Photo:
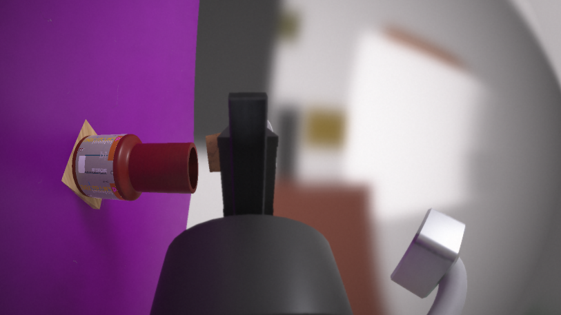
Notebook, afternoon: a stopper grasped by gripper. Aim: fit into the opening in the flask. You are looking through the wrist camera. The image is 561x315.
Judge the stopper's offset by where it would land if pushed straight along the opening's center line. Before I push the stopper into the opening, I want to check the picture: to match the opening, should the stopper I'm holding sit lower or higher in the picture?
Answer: lower

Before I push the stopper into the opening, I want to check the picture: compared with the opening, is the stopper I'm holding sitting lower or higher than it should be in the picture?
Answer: higher

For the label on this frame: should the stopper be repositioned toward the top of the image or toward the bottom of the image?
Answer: Bottom

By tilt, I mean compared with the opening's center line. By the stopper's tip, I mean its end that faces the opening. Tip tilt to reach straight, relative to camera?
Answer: 8° away from the camera.

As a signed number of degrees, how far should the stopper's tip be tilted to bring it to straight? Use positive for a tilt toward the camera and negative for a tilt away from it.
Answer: -8°

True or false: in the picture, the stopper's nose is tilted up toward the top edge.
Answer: False

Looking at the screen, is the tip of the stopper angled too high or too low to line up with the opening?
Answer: Too low
